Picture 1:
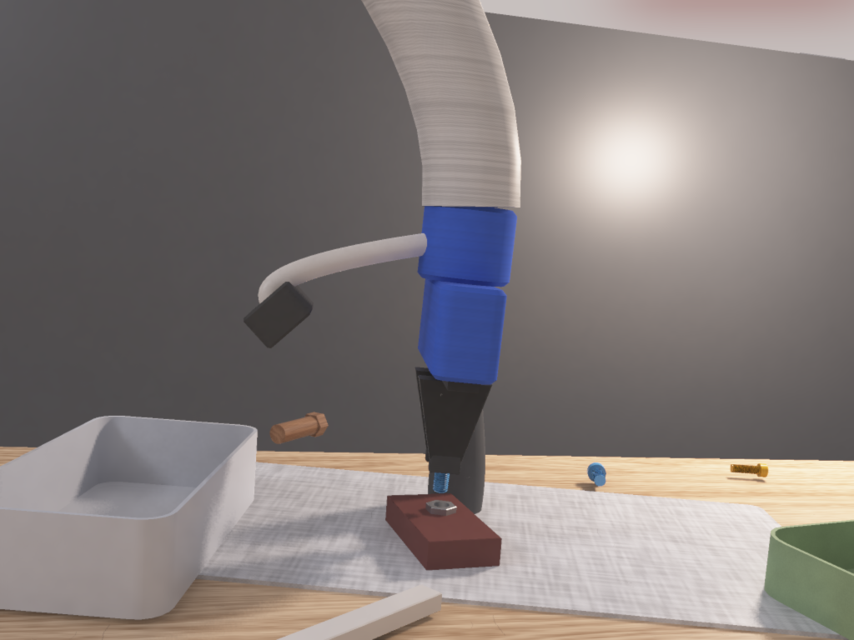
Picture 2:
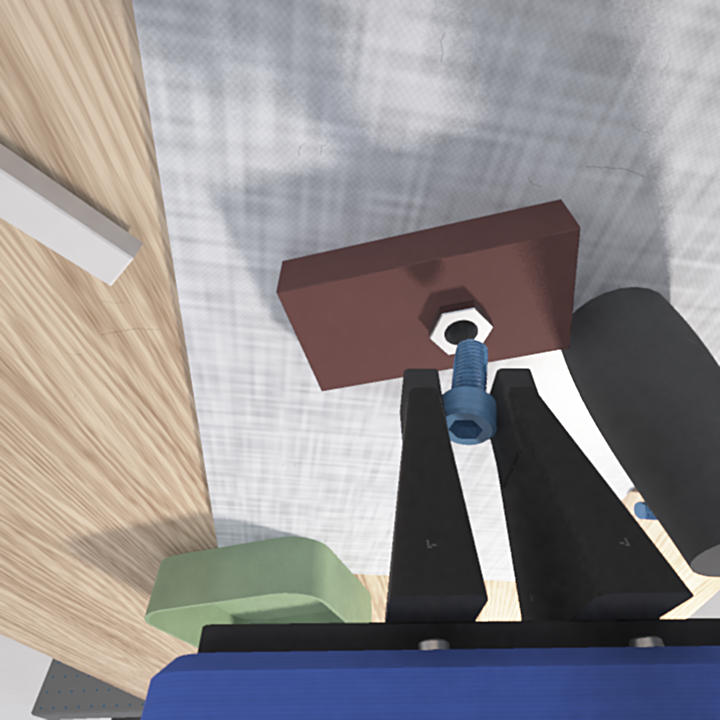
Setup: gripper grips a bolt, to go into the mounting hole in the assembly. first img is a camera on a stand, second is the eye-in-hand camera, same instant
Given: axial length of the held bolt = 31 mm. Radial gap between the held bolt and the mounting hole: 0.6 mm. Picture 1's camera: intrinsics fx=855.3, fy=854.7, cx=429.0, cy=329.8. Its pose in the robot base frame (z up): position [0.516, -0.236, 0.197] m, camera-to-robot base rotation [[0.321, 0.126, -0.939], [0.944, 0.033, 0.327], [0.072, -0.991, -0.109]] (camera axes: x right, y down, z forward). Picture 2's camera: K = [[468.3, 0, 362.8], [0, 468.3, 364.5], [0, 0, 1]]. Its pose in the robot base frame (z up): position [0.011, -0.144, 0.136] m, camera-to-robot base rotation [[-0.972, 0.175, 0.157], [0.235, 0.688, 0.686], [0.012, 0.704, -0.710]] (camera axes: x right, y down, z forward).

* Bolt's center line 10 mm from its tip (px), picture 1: [441, 476]
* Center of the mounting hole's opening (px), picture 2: [461, 333]
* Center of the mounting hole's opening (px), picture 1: [441, 504]
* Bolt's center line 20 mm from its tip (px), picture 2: [467, 399]
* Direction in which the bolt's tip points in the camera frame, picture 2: [0.21, -0.69, 0.69]
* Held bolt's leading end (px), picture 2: [471, 350]
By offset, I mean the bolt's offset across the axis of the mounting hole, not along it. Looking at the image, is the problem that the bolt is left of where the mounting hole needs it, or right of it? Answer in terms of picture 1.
It's left of it.
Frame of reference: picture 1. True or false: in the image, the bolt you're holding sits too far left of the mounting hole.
True
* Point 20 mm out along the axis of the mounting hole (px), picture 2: [472, 377]
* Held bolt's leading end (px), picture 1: [440, 489]
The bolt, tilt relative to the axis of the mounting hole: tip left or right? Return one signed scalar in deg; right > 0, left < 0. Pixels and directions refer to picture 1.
-2
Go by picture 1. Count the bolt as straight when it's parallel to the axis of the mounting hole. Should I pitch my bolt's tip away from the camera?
No.
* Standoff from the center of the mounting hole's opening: 10 mm
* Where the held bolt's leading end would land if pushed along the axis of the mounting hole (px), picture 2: [466, 329]
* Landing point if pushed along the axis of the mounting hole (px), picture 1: [439, 503]
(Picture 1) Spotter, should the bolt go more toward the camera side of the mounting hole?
Yes
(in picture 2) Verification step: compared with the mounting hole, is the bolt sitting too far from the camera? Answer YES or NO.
NO
